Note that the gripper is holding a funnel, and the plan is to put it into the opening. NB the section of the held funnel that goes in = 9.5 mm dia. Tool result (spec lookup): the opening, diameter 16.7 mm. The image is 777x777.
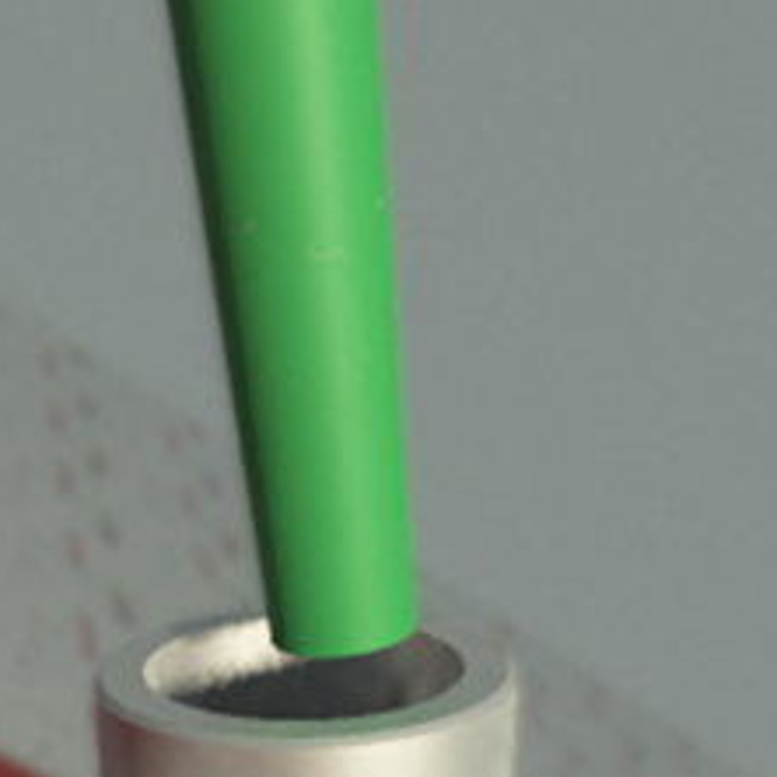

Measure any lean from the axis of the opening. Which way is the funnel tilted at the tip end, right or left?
Right
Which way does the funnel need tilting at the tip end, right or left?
Left
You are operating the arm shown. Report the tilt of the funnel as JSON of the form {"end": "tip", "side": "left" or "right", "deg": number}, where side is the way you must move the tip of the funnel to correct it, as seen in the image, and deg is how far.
{"end": "tip", "side": "left", "deg": 6}
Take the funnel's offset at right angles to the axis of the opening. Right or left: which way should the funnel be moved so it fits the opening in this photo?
left
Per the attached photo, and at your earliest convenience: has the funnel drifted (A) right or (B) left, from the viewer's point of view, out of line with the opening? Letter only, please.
A
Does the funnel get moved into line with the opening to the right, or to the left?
left
